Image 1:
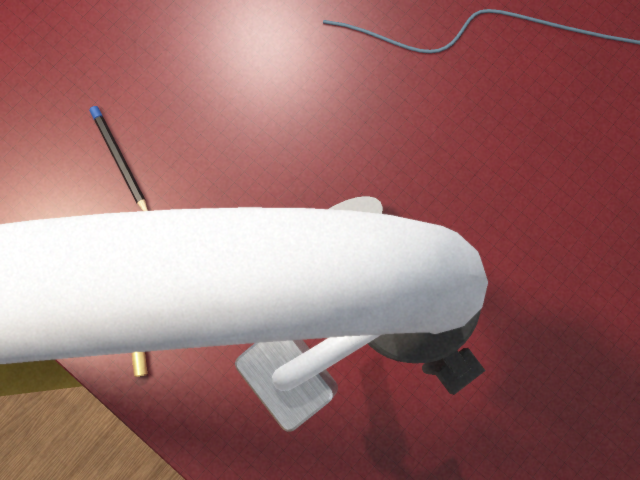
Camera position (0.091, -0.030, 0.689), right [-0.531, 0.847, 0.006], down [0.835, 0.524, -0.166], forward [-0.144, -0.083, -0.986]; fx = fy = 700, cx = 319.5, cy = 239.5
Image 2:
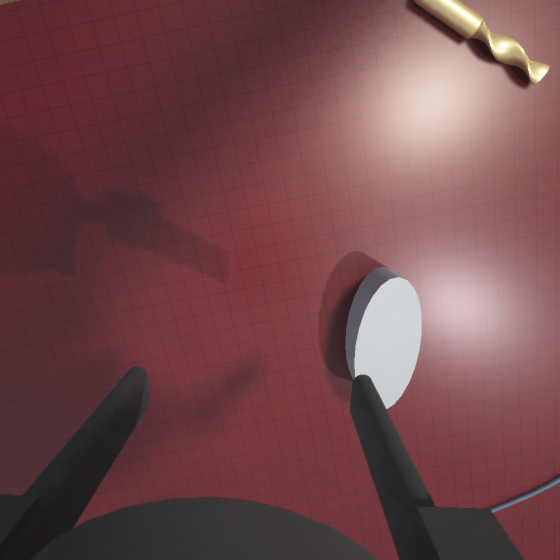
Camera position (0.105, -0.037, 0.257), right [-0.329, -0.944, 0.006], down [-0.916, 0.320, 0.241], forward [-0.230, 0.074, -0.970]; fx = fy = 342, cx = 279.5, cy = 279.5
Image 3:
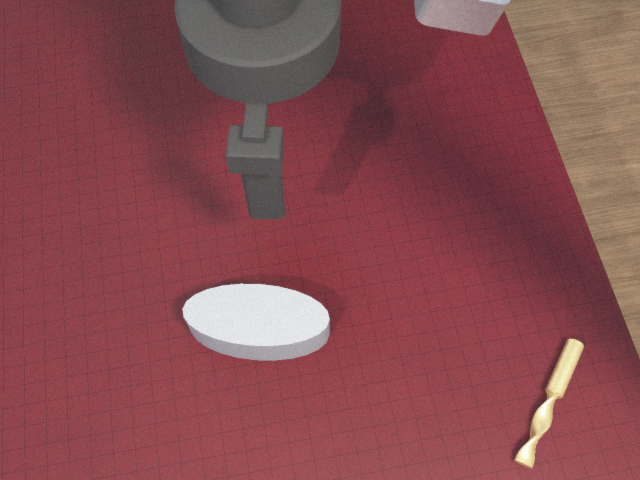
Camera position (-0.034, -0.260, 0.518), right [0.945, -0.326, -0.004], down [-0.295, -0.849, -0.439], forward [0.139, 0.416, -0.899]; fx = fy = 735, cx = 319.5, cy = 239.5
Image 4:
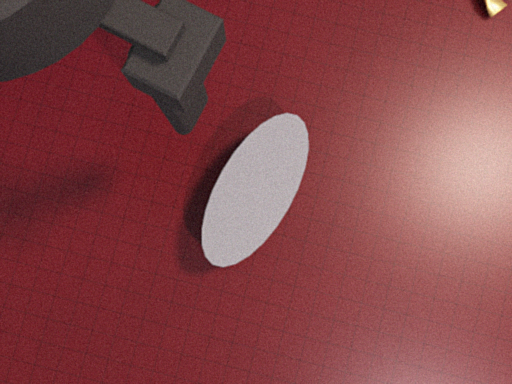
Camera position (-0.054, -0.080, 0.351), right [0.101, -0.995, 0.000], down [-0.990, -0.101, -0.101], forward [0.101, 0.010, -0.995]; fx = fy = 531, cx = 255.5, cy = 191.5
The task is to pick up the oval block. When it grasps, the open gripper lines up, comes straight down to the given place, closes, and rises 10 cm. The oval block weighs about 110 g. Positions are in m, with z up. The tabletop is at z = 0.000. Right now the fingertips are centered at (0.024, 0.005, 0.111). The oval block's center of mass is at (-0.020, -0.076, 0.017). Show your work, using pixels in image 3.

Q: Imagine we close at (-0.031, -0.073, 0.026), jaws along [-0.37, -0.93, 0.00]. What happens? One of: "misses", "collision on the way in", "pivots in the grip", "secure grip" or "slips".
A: Open fingertips: (234, 385) and (246, 257)
Their height above the table: 0.026 m
Way in: clear.
The fingers overlap it by 0.008 m from their tips.
Width at the pads: 0.044 m
Once gripped, the pads press on it head-on.
Weight: about 110 g
Center of mass: (257, 322), 0.011 m horizontally from the middle of where it's gripped
The pads can hold that.
Answer: secure grip
